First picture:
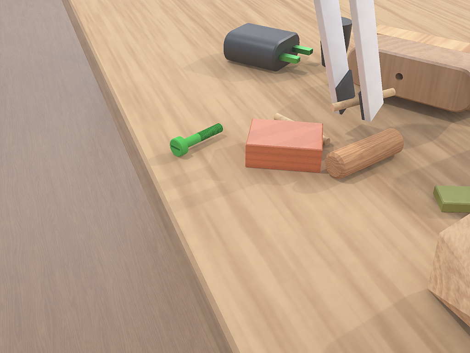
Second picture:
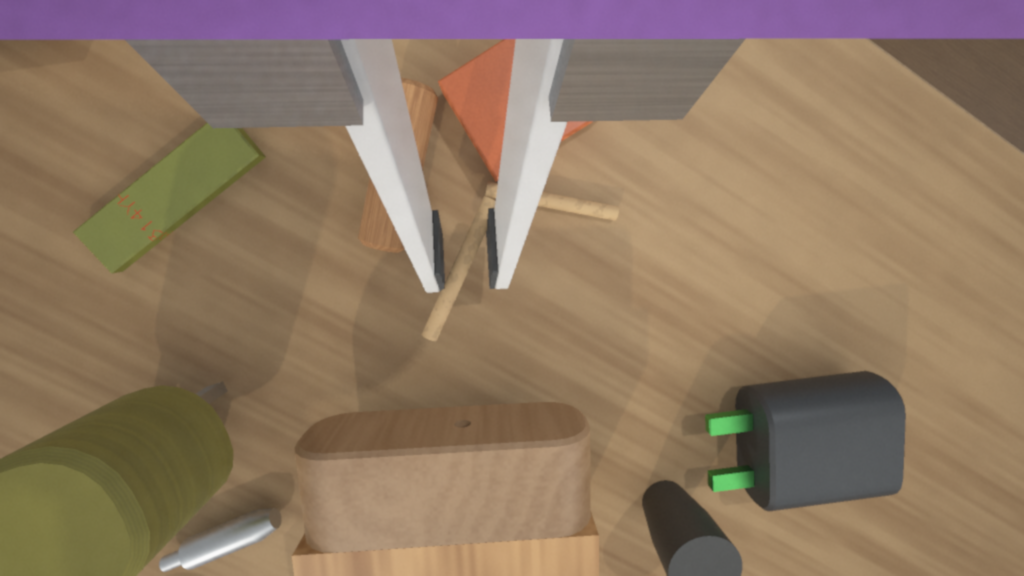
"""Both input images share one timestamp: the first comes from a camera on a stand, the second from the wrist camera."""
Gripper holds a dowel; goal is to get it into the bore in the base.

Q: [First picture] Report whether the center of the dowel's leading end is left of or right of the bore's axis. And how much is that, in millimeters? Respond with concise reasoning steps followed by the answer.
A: Tip at (393, 91), bore at (399, 76)
Gap along the axis ≈ 29.4 mm
Pushed straight in, it lands at (411, 77)
Its miss has a component of 12.4 px right
Scale that way ≈ 1.45 px/mm
Offset = 12.4 / 1.45 = 8.6 mm
So: 8.6 mm right

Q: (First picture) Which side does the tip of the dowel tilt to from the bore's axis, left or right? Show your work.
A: Tip at (393, 91)
30 mm back along its center line: (353, 102)
If it were straight, that would be at (371, 107)
The difference has a component of 21.3 px left
At about 1.56 px/mm, that's 21.3 / 1.56 = 13.7 mm
Its back end leans asin(13.7 / 30) = 27° that way, so its tip points right
So: right
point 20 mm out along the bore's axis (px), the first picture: (386, 86)
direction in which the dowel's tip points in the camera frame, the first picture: [0.90, -0.26, 0.35]
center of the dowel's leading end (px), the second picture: (429, 337)
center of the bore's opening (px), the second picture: (462, 423)
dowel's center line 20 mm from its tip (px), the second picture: (456, 278)
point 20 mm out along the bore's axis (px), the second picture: (459, 363)
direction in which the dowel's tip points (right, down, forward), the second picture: [-0.42, 0.90, 0.09]
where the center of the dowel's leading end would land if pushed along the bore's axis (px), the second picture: (435, 427)

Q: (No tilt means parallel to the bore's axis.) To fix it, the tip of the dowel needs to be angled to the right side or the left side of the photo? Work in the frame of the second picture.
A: It needs to be angled to the right side.

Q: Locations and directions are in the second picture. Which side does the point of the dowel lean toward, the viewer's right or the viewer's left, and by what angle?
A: The viewer's left, 27°
